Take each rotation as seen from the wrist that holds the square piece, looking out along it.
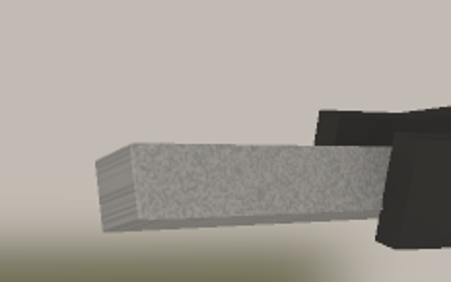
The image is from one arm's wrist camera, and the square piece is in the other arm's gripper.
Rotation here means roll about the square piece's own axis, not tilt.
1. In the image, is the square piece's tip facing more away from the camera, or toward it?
Toward

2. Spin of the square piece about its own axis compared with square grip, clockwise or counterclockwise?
Clockwise
